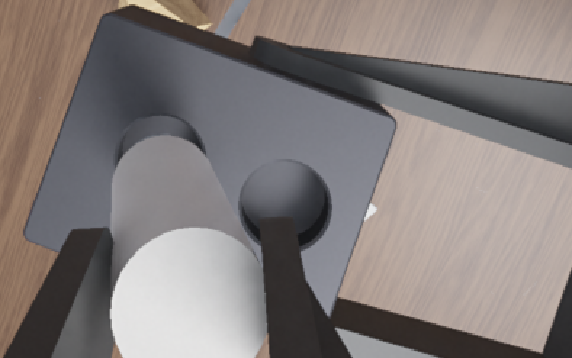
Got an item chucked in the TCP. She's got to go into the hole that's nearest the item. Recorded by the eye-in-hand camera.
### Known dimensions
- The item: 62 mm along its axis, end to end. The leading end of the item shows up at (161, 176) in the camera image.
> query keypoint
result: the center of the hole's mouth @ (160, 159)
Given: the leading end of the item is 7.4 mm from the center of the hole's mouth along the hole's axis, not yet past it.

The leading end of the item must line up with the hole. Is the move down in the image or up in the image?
Up

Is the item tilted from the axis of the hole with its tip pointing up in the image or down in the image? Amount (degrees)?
0°
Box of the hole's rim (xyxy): [117, 116, 203, 203]
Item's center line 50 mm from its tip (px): (183, 271)
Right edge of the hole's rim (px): (203, 160)
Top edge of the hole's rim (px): (160, 116)
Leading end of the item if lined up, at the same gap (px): (156, 168)
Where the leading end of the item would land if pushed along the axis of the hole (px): (164, 166)
